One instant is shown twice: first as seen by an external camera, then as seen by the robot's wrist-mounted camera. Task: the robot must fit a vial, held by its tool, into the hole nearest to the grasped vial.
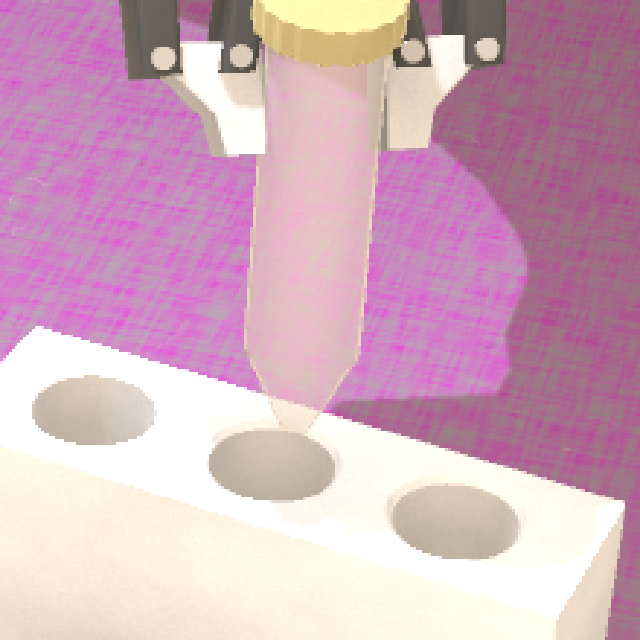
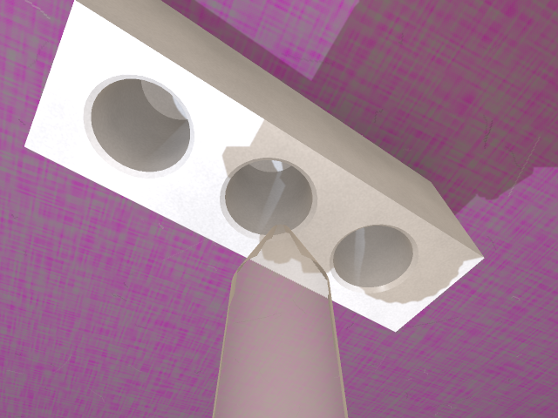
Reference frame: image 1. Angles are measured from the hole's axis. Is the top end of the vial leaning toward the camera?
Yes
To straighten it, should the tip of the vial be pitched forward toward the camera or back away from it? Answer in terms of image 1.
The tip should be pitched forward toward the camera.
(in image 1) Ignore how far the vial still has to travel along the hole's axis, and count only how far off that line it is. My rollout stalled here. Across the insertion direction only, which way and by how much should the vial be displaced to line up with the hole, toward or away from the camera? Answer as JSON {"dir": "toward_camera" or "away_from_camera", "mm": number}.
{"dir": "away_from_camera", "mm": 2.7}
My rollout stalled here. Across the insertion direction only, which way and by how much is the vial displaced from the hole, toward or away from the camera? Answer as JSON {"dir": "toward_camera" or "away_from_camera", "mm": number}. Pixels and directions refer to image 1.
{"dir": "toward_camera", "mm": 2.7}
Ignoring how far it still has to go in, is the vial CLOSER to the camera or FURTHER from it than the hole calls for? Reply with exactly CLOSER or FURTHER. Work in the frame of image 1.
CLOSER
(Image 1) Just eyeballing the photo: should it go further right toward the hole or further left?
It should go further left.
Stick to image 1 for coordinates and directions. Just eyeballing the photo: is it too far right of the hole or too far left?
It's too far right.
